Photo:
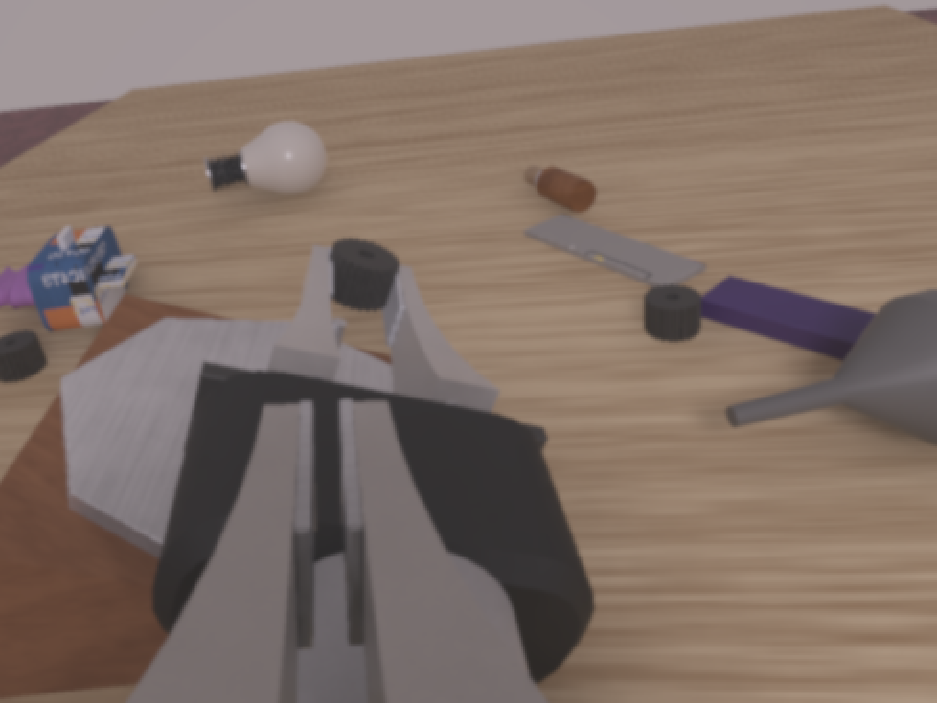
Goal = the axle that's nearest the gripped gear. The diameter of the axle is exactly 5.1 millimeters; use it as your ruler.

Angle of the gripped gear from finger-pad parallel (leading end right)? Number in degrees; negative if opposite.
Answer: 0
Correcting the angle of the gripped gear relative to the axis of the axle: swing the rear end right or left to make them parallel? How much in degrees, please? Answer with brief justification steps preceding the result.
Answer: Leading end at (354, 294)
10 mm back along its center line: (362, 269)
If it were straight, that would be at (361, 269)
The difference has a component of 0.6 px right
At about 2.92 px/mm, that's 0.6 / 2.92 = 0.2 mm
Its rear end leans asin(0.2 / 10) = 1° that way, so its leading end points left
Final answer: 1 deg left
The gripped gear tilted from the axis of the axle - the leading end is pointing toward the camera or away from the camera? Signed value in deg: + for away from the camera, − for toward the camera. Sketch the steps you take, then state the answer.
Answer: If it were straight, the gripped gear would be seen about 63° from end-on
It's seen about 63° from end-on
Its rear end leans 63 - 63 = 0°
Final answer: 0
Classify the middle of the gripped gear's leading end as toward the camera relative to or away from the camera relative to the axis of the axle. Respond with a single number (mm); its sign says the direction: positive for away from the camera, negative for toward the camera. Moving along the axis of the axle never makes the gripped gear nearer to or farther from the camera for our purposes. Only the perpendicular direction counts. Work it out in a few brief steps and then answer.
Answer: Leading end at (354, 294), axle at (339, 322)
Gap along the axis ≈ 12.2 mm
Pushed straight on, it lands at (346, 323)
Its miss has a component of 0.4 px away from the camera
Scale that way ≈ 1.39 px/mm
Offset = 0.4 / 1.39 = 0.3 mm
Final answer: 0.3
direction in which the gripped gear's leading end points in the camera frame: [-0.30, 0.85, 0.43]
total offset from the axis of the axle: 2.4 mm
